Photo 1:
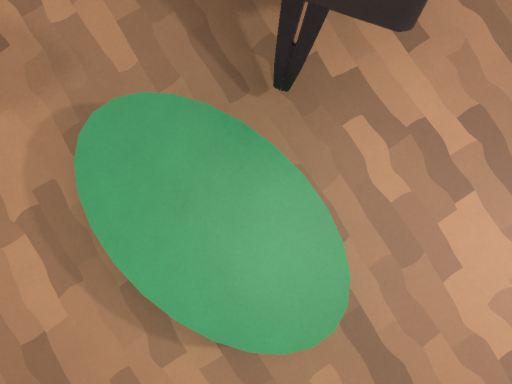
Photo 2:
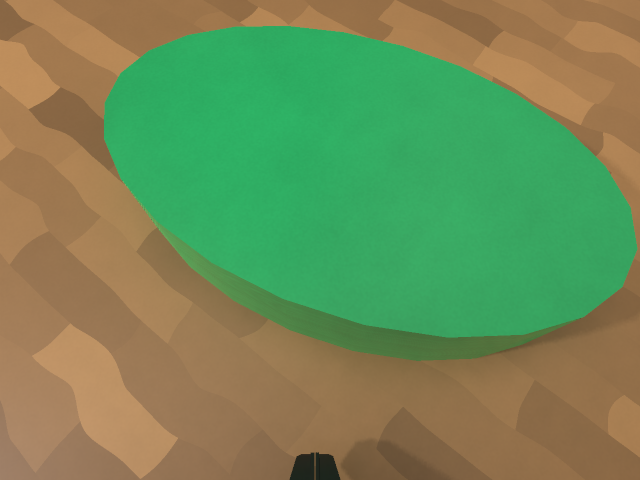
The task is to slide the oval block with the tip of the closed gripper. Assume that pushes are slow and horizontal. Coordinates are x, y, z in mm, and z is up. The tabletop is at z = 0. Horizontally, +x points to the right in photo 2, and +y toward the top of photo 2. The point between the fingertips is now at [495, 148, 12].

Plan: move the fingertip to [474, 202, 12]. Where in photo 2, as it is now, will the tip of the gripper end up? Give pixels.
[242, 249]

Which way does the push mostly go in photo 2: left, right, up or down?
up

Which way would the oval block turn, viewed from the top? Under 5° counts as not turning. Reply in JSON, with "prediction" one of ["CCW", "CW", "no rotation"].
{"prediction": "CW"}

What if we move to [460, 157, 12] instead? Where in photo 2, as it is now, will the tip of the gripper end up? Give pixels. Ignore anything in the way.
[171, 416]

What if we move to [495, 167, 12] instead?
[315, 373]

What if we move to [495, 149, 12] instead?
[314, 454]

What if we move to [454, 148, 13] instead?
[137, 463]
